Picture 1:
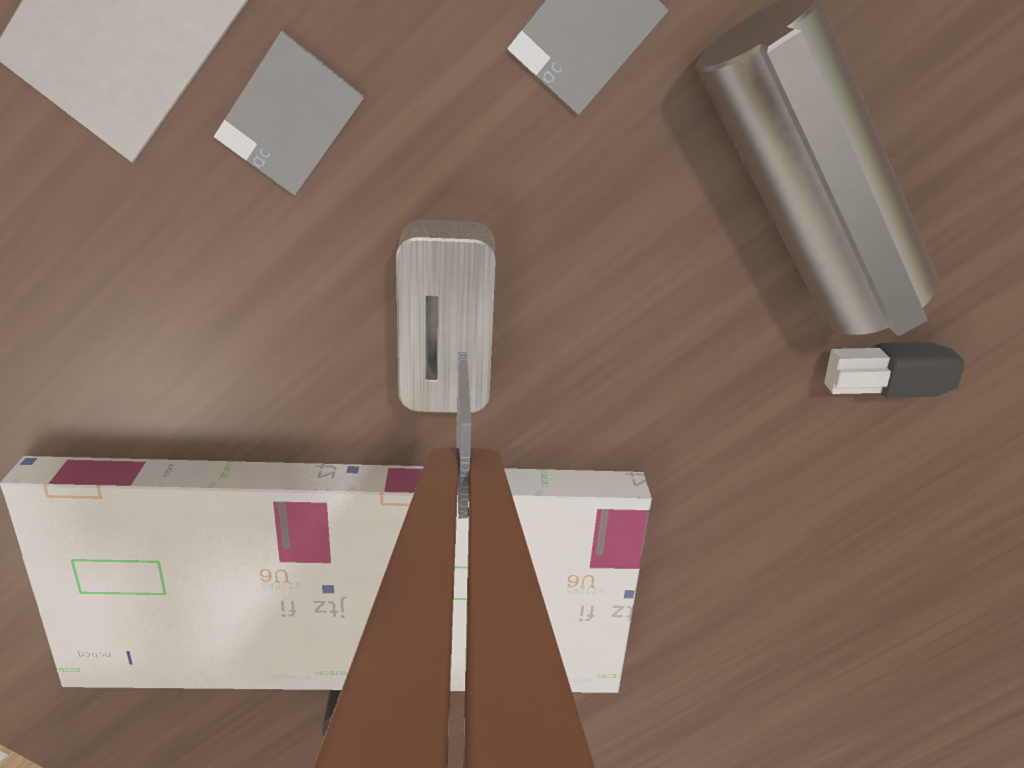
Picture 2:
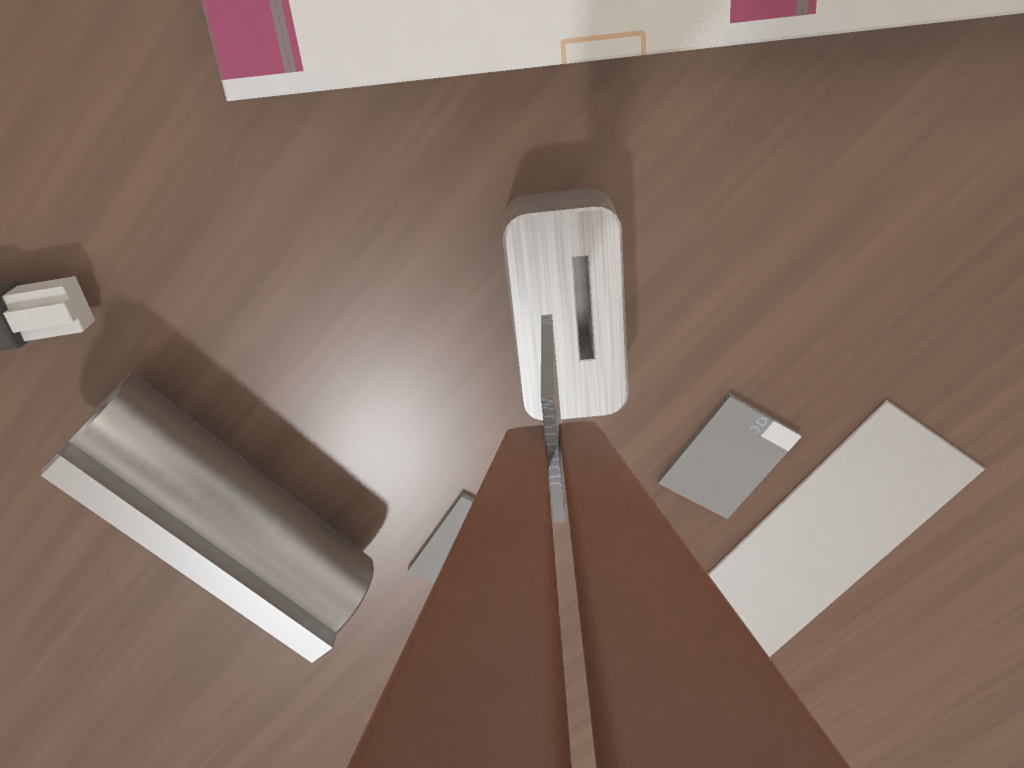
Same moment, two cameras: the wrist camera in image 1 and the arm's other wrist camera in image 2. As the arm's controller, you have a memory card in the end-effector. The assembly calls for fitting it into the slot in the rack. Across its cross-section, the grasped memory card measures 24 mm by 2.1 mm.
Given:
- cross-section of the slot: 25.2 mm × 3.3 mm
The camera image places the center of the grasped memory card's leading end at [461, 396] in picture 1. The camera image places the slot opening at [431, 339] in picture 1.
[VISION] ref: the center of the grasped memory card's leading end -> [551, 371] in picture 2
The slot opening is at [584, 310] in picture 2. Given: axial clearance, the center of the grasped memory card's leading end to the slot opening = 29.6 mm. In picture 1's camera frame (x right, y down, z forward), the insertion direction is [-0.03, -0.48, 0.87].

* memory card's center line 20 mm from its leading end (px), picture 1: [463, 441]
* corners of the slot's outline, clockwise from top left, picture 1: [425, 296], [437, 296], [437, 380], [425, 380]
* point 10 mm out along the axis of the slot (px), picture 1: [429, 356]
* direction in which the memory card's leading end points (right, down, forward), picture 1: [-0.07, -0.49, 0.87]
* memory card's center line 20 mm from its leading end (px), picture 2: [552, 424]
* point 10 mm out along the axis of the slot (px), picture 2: [588, 328]
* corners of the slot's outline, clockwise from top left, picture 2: [572, 258], [588, 256], [594, 359], [580, 360]
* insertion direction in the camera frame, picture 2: [-0.01, -0.48, 0.88]
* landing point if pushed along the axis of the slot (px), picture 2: [545, 311]
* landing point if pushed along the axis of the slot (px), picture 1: [463, 343]

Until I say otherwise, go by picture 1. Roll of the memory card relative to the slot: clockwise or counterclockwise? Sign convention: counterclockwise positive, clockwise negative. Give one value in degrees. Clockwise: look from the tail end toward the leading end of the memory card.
0.0

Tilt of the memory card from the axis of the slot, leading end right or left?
left

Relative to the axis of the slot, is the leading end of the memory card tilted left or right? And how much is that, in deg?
2.3° left

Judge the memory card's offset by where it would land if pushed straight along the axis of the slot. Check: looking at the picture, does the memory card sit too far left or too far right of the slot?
Too far right

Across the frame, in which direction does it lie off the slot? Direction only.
right
